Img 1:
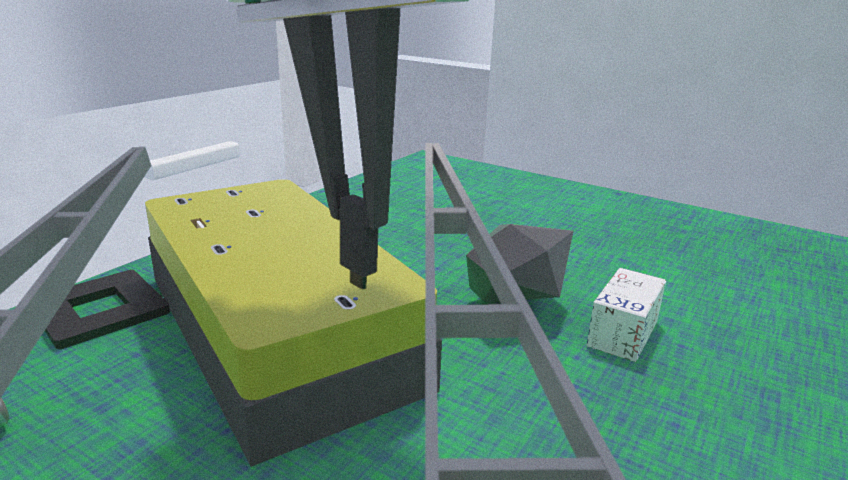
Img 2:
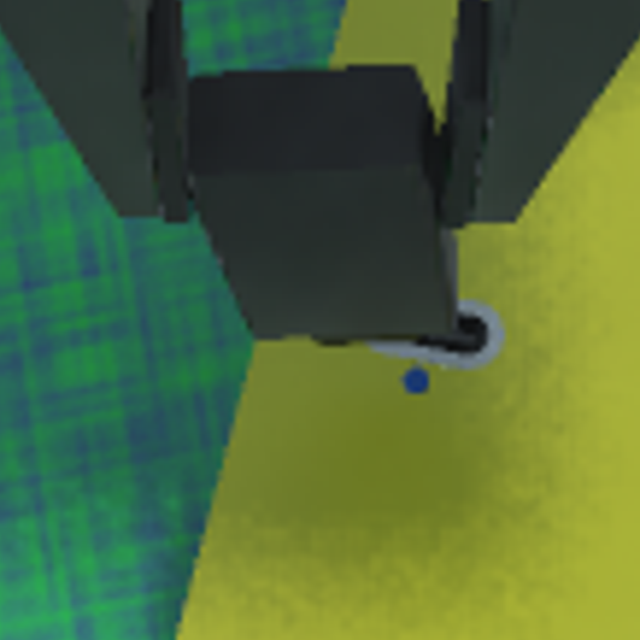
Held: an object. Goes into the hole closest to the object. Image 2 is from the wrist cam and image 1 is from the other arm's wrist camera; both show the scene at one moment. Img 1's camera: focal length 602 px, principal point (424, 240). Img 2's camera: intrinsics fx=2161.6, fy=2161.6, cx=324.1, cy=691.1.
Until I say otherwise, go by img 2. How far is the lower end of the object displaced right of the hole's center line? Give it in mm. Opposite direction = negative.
-4.7
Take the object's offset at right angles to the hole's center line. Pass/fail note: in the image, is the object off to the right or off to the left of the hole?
Off to the left
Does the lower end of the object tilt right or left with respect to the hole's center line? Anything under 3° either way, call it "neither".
neither
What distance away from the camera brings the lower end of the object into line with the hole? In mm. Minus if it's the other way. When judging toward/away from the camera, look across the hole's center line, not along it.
2.1
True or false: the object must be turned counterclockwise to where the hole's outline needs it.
False
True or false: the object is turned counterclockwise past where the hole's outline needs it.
True
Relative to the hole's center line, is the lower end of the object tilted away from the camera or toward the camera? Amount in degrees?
0.8° away
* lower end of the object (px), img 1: (358, 285)
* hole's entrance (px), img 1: (344, 302)
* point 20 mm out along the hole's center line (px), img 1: (343, 254)
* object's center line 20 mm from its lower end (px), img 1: (358, 236)
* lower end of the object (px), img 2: (365, 329)
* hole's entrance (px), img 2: (430, 327)
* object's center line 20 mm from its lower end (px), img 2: (330, 215)
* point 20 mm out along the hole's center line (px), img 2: (410, 214)
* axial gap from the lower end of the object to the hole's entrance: 7.7 mm
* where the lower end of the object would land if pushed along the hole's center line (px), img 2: (374, 367)
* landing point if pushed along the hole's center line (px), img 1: (358, 303)
